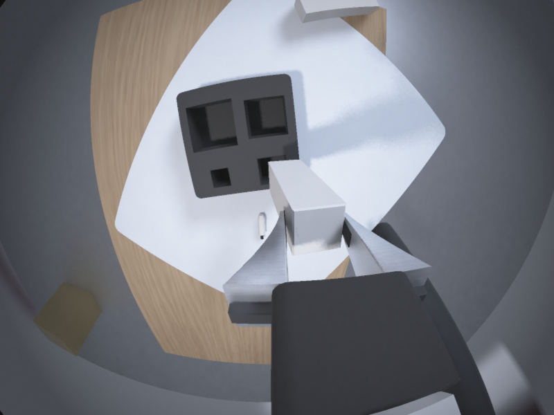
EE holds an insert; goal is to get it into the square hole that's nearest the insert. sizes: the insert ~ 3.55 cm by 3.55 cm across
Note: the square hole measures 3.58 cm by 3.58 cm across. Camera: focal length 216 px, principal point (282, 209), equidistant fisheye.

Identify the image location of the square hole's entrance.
(272, 170)
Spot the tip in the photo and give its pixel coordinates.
(284, 175)
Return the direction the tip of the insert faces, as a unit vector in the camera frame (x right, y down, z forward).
[-0.18, -0.44, 0.88]
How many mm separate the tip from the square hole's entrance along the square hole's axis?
Hard to tell when looking along the axis: roughly 19 to 48 mm. A side view would settle it.
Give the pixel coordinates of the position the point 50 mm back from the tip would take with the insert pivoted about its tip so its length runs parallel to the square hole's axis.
(288, 190)
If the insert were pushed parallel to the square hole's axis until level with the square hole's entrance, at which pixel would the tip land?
(282, 167)
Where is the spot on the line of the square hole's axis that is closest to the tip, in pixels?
(273, 179)
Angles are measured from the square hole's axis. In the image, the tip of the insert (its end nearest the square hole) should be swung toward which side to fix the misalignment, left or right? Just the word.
right
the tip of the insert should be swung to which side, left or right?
right
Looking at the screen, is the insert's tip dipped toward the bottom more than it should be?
No
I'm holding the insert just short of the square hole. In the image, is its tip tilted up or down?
Up
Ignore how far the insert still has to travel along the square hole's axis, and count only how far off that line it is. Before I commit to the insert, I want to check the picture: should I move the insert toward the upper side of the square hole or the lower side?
Move it toward the lower side in the picture.
